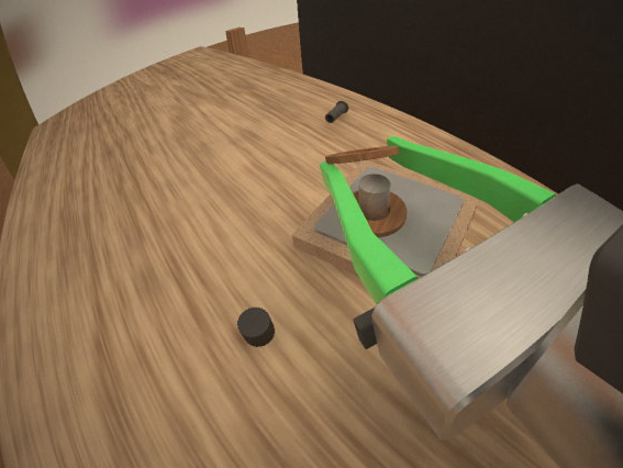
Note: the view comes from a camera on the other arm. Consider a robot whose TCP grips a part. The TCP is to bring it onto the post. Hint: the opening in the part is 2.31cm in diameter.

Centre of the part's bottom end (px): [362, 157]
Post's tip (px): [374, 183]
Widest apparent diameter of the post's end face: 32 px
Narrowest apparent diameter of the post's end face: 19 px
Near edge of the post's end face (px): [374, 193]
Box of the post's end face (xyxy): [358, 173, 390, 193]
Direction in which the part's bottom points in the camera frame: [0.15, 0.93, 0.34]
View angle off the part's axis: 85.5°
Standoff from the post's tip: 15 mm
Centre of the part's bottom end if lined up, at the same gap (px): [375, 164]
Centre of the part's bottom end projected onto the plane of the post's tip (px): [362, 176]

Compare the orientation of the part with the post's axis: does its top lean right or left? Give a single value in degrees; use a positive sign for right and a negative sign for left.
-9.1

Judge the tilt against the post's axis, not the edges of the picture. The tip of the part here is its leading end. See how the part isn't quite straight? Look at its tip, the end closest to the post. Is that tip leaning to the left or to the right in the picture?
Right

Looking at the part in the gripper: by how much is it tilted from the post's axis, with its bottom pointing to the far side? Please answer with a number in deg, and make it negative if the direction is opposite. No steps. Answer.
-28.4

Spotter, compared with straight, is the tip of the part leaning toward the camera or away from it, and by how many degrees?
Toward the camera, 28.4°

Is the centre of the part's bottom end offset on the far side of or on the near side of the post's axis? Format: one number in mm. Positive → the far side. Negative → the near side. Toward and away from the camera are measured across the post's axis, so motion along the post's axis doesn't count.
7

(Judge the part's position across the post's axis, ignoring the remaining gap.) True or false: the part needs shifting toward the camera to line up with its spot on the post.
True
